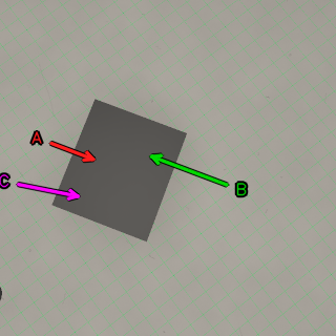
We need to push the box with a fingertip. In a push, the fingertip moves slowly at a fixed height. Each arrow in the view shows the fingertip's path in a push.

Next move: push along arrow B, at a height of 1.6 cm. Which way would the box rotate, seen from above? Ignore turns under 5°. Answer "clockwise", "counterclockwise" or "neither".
counterclockwise
